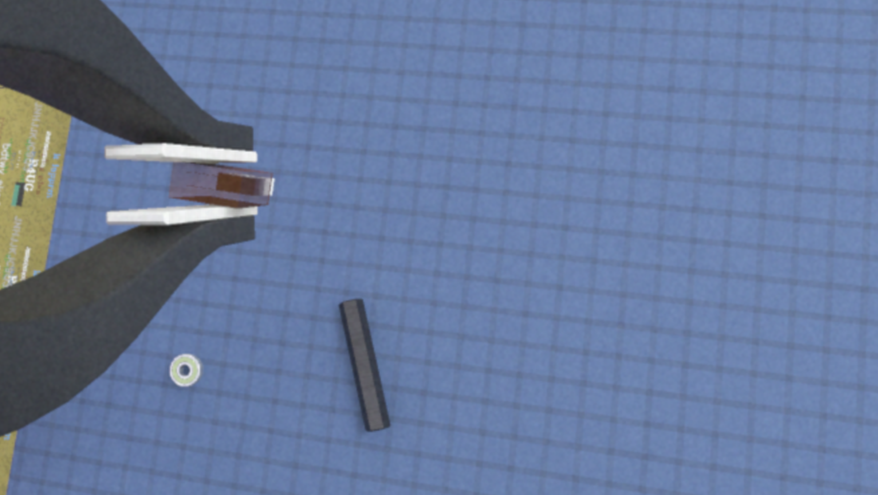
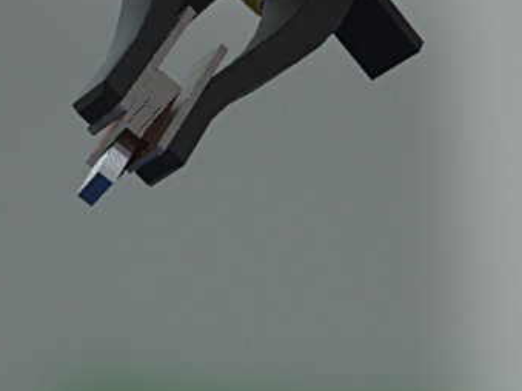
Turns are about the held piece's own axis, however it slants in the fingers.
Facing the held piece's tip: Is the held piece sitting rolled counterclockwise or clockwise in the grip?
Counterclockwise
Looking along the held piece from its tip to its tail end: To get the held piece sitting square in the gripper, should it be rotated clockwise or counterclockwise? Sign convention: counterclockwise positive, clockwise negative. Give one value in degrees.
-9.4
